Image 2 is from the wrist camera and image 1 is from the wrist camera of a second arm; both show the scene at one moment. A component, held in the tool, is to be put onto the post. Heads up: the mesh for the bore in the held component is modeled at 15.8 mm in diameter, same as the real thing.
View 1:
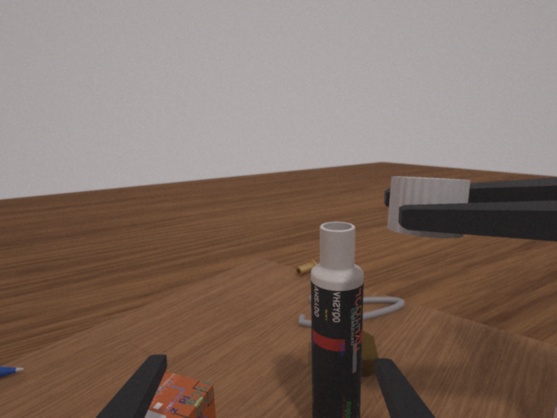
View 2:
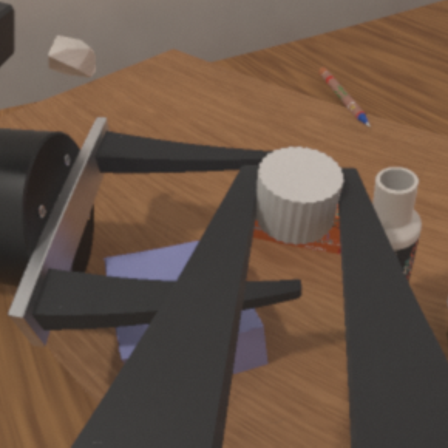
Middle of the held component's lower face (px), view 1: (424, 231)
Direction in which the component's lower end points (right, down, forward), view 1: [-0.04, 0.99, 0.12]
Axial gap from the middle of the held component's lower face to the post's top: 8 mm
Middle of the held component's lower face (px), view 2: (294, 214)
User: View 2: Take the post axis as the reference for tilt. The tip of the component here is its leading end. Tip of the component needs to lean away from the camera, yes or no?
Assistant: No
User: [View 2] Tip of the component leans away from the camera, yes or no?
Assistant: Yes
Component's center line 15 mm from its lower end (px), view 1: (429, 181)
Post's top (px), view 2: (397, 179)
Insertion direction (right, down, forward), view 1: [0.03, 0.97, 0.22]
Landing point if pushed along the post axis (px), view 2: (294, 234)
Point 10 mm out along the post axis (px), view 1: (337, 202)
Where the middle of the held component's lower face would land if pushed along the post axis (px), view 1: (422, 256)
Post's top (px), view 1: (337, 226)
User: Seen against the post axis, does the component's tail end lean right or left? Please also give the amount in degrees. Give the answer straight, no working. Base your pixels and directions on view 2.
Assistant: Right, 7°
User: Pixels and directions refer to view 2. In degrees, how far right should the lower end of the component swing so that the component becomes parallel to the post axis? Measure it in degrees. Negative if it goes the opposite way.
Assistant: 7
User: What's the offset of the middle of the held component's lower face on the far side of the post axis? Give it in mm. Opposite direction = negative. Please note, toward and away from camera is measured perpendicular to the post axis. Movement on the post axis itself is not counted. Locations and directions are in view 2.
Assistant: -29
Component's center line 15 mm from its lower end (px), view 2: (300, 176)
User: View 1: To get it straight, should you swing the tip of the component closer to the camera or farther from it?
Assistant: farther
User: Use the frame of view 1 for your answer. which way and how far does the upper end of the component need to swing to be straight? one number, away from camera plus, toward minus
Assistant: -7°
